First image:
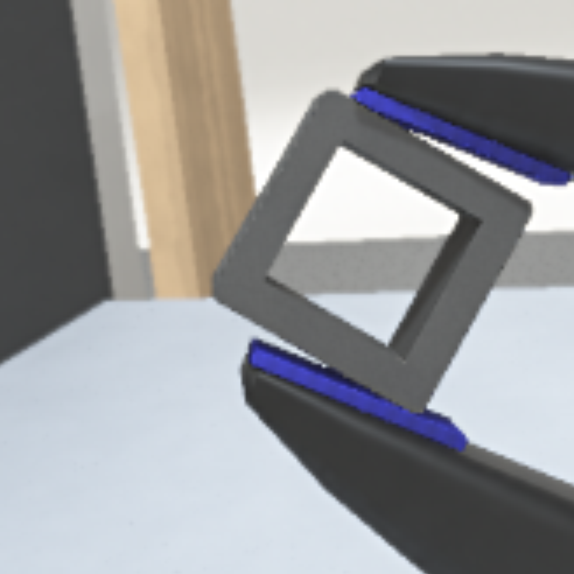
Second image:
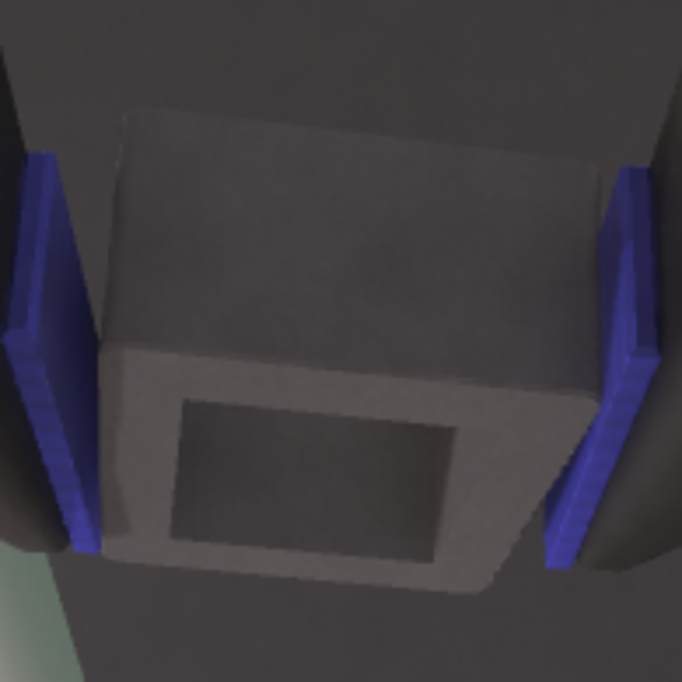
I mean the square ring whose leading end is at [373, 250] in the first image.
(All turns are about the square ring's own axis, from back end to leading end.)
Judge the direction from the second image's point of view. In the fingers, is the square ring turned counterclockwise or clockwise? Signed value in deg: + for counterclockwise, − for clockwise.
-7
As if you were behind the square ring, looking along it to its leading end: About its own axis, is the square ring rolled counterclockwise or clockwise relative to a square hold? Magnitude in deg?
7° counterclockwise
